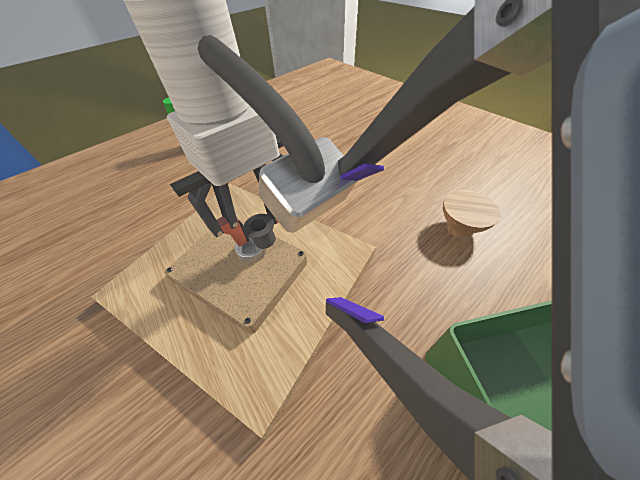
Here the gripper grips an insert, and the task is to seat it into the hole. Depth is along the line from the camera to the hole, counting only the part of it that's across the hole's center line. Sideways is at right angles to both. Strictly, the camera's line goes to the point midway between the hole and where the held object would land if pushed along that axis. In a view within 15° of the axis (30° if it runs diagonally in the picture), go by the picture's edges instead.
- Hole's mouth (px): (249, 245)
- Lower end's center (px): (265, 240)
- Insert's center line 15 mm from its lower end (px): (261, 231)
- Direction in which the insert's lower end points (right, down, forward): [0.12, 0.60, 0.79]
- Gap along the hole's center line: 2 mm
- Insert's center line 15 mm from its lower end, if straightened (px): (262, 230)
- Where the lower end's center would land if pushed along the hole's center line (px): (265, 241)
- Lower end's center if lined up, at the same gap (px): (249, 244)

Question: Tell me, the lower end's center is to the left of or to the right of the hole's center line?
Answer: Right

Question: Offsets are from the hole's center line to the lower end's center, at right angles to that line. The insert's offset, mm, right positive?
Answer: 17 mm
